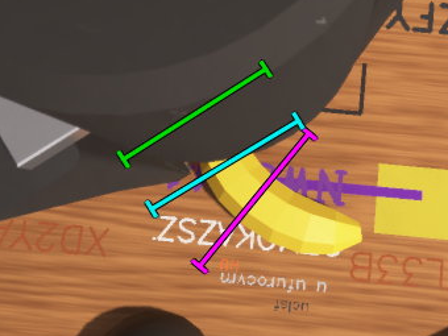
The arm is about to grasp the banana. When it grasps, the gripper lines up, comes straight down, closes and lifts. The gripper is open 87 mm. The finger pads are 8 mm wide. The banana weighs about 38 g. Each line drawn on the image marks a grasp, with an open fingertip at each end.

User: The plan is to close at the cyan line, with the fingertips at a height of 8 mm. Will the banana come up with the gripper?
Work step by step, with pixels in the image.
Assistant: Open fingertips: [151, 209] and [298, 120]
Way in: clear.
The fingers overlap it by 16 mm from their tips.
Width at the pads: 26 mm
Once gripped, the pads press on it head-on.
Weight: about 38 g
Center of mass: [265, 194], 26 mm horizontally from the middle of where it's gripped
The pads can hold that.
Answer: Yes
